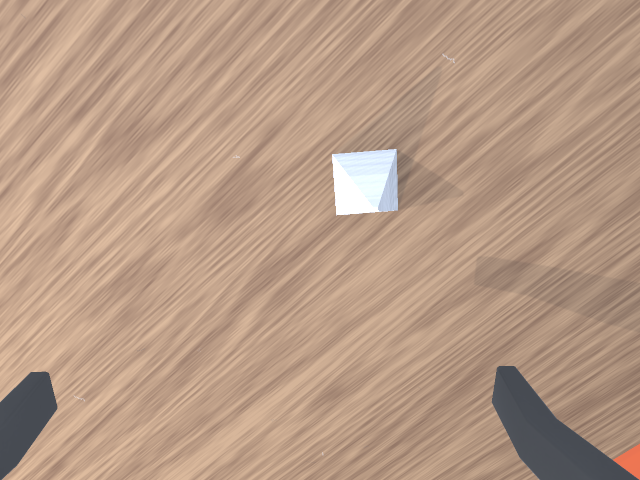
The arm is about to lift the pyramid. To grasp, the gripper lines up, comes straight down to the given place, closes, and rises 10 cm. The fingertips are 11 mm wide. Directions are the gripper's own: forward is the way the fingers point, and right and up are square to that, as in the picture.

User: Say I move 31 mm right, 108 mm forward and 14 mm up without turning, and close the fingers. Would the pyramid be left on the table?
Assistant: No

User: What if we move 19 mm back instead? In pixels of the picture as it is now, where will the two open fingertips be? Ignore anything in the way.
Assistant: (9, 450) and (524, 443)

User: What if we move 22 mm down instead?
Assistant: (70, 460) and (483, 454)

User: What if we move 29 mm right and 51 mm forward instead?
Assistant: (213, 290) and (526, 286)

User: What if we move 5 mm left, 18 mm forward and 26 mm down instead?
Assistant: (83, 425) and (444, 420)
